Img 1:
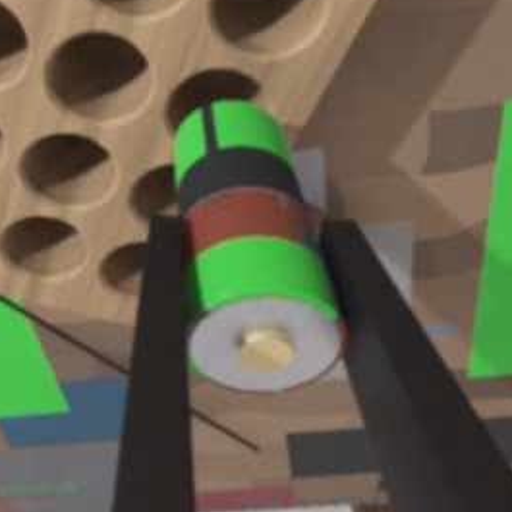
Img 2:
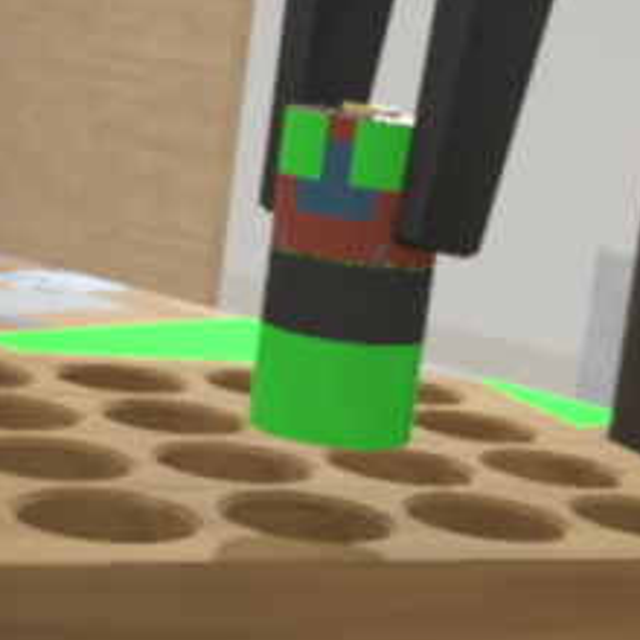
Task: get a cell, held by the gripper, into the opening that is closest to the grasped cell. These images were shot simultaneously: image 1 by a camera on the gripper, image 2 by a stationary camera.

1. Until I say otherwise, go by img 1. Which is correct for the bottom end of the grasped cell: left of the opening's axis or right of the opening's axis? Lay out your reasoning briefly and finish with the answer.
Tip at (229, 144), opening at (218, 115)
Gap along the axis ≈ 14.1 mm
Pushed straight in, it lands at (223, 111)
Its miss has a component of 5.0 px right
Scale that way ≈ 3.77 px/mm
Offset = 5.0 / 3.77 = 1.3 mm
Answer: right

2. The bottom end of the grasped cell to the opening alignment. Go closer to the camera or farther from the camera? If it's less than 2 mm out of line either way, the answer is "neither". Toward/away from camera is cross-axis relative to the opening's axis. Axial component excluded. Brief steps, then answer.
Img 1: tip at (229, 144), opening at (218, 115)
Img 2: tip at (329, 430), opening at (307, 515)
Let g be the gap along the axis, d the offset away from img 1's camera, and s the offset to the right in img 1
s ≈ 1.3 mm
In img 1 it looks 7.4 mm out along the axis: 0.58 g + 0.81 d - 0.01 s = 7.4
In img 2 it looks 13.6 mm out along the axis: 0.97 g - 0.21 d - 0.15 s = 13.6
Solving: g = 14.0 mm, d = -0.9 mm
Answer: neither

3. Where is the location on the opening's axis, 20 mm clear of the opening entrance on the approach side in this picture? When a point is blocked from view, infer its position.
(226, 165)

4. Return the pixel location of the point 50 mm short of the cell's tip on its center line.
(264, 347)

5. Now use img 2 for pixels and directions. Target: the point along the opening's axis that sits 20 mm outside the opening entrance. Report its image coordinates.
(323, 393)

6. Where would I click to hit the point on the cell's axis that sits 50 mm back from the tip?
(371, 115)

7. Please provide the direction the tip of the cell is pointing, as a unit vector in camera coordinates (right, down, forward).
[-0.14, 0.98, 0.16]

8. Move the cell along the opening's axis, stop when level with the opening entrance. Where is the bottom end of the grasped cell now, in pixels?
(317, 516)
